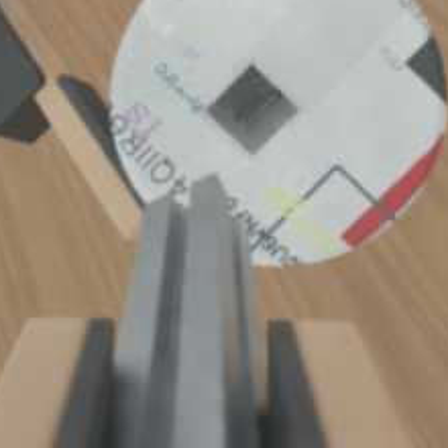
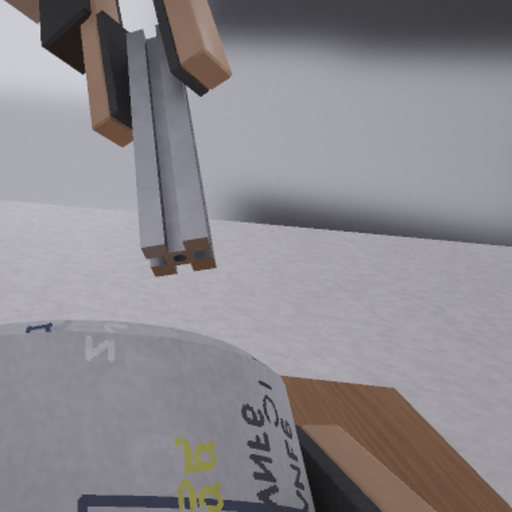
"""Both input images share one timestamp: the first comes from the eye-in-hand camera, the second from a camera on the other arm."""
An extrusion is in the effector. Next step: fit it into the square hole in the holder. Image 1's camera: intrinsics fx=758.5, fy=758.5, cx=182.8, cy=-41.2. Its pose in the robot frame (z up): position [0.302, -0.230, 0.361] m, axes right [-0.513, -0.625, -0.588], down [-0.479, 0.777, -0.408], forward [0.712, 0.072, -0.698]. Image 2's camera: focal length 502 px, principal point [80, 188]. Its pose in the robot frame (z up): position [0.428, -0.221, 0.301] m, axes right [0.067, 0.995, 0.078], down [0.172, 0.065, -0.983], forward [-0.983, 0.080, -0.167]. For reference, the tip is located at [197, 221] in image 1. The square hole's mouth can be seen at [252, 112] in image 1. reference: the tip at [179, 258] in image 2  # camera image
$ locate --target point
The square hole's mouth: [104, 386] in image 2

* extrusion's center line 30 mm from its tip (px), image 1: [193, 364]
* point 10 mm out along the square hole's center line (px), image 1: [257, 131]
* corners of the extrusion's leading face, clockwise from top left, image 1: [146, 203], [216, 171], [249, 240], [179, 271]
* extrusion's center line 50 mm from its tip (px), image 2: [155, 54]
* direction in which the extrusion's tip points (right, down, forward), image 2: [-0.01, 0.80, -0.60]
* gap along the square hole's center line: 19.5 mm
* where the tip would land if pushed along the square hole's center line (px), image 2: [197, 387]
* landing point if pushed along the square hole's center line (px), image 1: [198, 168]
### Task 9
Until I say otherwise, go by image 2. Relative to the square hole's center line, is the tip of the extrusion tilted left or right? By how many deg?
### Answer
left, 1°
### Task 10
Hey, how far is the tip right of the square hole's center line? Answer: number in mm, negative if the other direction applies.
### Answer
12.0
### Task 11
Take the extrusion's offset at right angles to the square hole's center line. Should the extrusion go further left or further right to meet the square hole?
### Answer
left
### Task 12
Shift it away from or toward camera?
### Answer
Toward
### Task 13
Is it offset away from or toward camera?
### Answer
Away
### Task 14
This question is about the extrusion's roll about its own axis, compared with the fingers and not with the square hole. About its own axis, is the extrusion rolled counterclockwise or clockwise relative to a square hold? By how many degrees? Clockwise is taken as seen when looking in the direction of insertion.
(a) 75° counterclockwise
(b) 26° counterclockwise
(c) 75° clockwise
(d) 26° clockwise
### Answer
b
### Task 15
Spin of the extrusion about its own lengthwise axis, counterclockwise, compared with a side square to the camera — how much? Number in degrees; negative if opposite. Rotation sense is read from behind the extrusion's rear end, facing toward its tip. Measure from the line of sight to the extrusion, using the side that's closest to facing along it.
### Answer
-8
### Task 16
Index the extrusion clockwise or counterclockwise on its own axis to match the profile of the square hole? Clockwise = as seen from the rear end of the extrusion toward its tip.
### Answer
counterclockwise
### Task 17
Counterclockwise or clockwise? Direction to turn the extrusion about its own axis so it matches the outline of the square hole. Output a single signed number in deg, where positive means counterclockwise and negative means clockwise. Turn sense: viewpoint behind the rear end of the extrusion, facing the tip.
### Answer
20
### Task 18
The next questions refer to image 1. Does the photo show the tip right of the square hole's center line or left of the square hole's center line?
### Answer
left
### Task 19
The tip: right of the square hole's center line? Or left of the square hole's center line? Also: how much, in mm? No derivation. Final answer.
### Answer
left, 9.2 mm
